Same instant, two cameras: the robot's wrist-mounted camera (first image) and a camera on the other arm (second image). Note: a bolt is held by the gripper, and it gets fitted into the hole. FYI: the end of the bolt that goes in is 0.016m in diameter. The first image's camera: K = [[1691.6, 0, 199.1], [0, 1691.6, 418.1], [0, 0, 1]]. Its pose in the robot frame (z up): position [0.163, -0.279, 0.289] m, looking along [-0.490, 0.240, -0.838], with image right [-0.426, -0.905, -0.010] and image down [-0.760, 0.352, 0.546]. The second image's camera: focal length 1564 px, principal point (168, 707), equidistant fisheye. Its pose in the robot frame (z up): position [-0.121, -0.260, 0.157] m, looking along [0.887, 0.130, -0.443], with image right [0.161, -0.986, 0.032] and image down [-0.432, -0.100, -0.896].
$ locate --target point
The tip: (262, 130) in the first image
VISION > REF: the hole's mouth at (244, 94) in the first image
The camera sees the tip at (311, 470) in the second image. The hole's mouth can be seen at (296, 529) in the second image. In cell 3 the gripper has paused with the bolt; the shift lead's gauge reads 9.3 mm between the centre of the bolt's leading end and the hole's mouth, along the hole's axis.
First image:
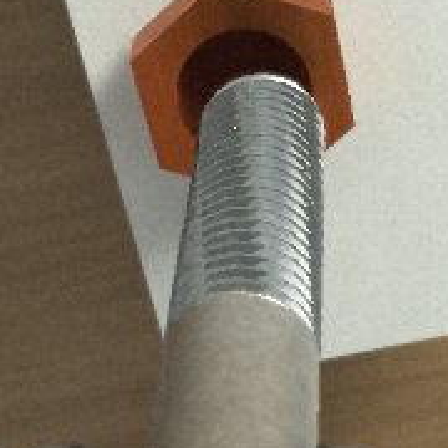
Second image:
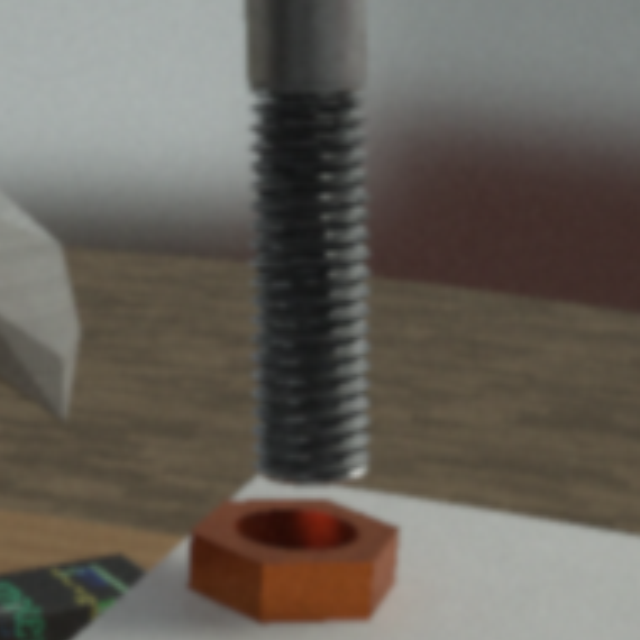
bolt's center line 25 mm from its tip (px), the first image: (253, 225)
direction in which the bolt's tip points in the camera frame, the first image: [0.07, -0.57, 0.82]
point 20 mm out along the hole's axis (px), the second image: (305, 391)
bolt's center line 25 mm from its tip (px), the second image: (310, 291)
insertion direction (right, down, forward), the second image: [-0.03, 0.90, 0.44]
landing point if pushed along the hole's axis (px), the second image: (307, 534)
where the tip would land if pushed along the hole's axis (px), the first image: (260, 101)

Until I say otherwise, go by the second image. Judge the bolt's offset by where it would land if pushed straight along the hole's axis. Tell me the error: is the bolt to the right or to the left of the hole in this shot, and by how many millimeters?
To the right, 1.5 millimeters

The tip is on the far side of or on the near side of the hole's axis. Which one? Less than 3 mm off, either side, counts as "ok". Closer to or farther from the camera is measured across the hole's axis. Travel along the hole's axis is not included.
ok

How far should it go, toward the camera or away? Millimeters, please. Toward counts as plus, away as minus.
-1.8 mm

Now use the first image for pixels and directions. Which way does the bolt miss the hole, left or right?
right

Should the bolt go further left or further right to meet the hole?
left

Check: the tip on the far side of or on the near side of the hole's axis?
far side

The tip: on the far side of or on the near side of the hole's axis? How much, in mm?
1.0 mm to the far side
